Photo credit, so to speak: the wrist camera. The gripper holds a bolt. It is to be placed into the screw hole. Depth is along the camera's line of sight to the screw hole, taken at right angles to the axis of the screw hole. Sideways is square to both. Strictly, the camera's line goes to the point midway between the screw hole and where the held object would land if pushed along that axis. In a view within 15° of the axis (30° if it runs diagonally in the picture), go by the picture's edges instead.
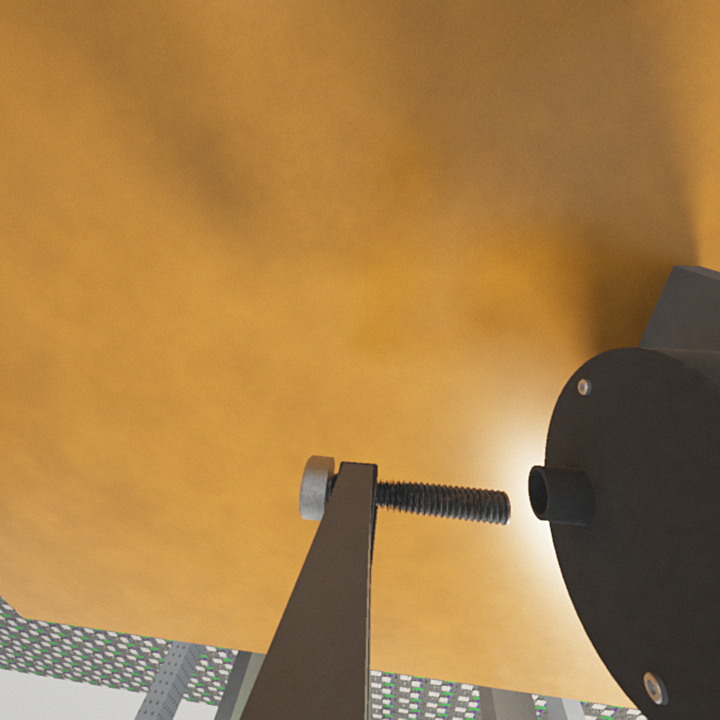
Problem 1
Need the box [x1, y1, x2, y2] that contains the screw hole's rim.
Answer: [529, 470, 547, 515]
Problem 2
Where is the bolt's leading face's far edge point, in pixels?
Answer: (499,507)
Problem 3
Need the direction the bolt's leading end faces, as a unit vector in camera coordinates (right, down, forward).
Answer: [0.99, 0.08, -0.07]
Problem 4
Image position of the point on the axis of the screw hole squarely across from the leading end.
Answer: (531,491)
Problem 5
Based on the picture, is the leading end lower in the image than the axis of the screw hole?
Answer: yes
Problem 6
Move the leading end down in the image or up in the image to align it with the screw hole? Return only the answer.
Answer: up
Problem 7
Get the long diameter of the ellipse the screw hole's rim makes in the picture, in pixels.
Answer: 45 px
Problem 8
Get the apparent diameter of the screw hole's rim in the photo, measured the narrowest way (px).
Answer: 17 px
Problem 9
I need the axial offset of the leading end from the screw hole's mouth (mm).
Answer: 1.9 mm
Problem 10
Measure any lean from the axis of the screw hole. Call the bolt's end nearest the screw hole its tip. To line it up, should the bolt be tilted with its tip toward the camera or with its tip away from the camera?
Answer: Tilt it 2.7° with its tip toward the camera.
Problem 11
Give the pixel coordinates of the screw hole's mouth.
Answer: (537,492)
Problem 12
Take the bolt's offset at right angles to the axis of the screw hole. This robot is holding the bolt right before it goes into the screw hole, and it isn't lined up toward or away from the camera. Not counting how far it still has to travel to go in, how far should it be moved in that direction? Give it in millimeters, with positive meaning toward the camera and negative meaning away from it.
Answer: +25.3 mm
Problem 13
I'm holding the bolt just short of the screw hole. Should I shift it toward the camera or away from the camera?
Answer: I should shift it toward the camera.
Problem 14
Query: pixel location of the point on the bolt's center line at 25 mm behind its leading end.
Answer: (436,500)
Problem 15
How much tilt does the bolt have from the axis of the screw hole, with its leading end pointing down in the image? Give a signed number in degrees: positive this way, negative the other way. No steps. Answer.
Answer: 0.8
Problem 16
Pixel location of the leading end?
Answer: (505,507)
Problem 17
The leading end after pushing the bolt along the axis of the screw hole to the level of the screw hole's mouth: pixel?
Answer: (510,508)
